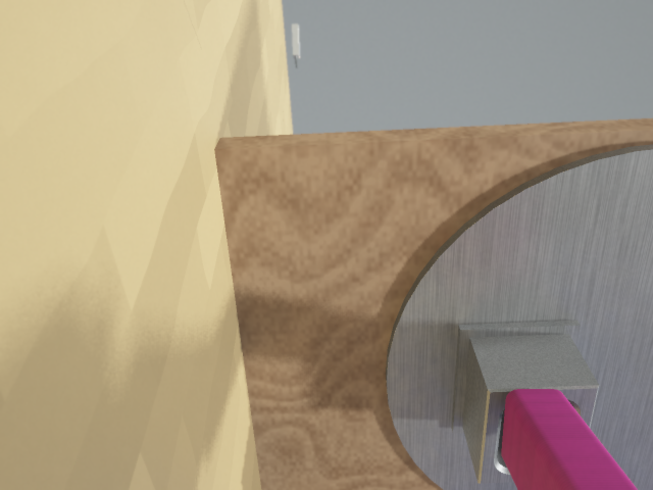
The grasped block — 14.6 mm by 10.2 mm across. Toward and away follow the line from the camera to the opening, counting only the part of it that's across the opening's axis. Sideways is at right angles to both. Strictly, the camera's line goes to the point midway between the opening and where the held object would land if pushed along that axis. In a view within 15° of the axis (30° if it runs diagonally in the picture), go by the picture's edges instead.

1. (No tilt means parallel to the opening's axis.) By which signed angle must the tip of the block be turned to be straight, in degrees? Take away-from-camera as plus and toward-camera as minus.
-12.7°
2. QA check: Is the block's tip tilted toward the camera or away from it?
The tip is tilted 12.7° away from the camera.
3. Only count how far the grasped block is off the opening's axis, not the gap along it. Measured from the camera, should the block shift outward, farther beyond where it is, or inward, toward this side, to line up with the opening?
Outward
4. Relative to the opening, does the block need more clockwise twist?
No.
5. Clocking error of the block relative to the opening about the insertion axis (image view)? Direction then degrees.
CW 2.6 deg
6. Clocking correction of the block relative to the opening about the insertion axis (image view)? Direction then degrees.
CCW 2.6 deg
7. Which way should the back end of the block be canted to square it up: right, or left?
It should be canted left.
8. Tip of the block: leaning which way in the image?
Left
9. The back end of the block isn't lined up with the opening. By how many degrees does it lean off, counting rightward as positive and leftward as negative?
+5.7°
